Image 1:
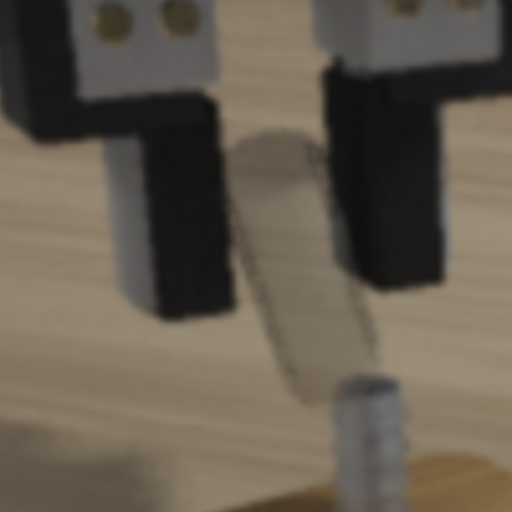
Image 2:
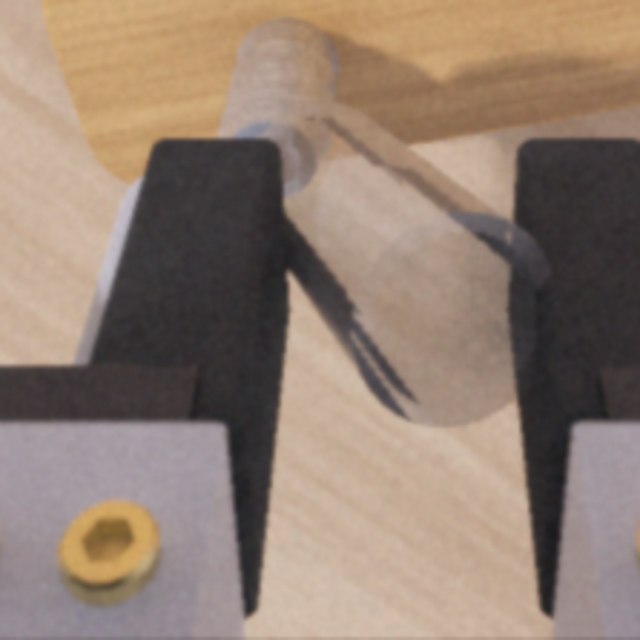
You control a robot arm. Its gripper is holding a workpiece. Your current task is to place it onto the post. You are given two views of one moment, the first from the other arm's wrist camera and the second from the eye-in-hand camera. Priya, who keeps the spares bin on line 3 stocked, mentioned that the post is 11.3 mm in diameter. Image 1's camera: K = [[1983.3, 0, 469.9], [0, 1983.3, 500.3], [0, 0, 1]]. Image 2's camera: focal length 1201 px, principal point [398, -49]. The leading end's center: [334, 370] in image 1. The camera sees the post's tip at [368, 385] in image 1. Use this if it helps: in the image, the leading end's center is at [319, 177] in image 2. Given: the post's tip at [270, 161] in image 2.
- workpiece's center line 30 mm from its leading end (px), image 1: [280, 206]
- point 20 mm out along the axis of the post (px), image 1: [364, 248]
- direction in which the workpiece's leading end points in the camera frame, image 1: [0.18, 0.65, 0.74]
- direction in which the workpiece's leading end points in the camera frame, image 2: [-0.31, -0.07, 0.95]
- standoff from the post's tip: 3.1 mm
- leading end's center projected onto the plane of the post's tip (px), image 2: [321, 159]
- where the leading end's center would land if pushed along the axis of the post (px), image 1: [335, 391]
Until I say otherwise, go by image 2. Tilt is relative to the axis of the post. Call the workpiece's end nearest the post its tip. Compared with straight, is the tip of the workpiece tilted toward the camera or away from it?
The tip is tilted 21° away from the camera.
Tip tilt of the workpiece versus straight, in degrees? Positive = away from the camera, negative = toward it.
+21°
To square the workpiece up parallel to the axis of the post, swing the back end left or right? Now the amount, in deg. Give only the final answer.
left, 15 deg
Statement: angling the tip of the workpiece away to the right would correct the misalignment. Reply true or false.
true
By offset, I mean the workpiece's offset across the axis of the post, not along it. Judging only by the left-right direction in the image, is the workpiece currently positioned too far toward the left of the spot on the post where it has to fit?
No
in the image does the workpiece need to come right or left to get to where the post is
left
